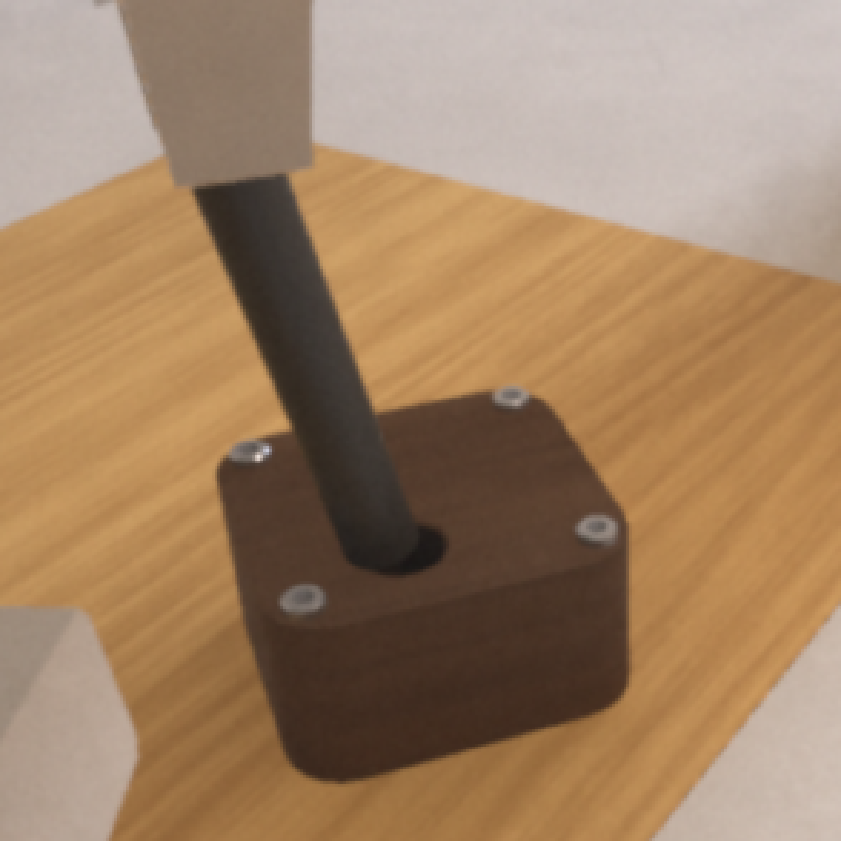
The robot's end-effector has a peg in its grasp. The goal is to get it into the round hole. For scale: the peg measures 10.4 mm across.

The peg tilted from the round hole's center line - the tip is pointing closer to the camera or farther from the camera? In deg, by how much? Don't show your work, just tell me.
farther, 7°
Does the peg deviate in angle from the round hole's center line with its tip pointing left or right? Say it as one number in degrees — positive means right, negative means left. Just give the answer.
+10
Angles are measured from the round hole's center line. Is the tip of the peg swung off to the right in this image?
Yes.
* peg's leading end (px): (381, 542)
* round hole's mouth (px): (401, 547)
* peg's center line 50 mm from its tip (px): (261, 237)
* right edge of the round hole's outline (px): (445, 541)
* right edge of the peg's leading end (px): (418, 532)
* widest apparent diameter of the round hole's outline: 89 px
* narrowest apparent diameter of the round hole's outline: 52 px
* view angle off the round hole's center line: 54°
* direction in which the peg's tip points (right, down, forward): [0.14, 0.71, 0.69]
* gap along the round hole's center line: 1 mm
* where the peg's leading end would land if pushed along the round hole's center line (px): (382, 549)
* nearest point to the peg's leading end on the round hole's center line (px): (400, 539)
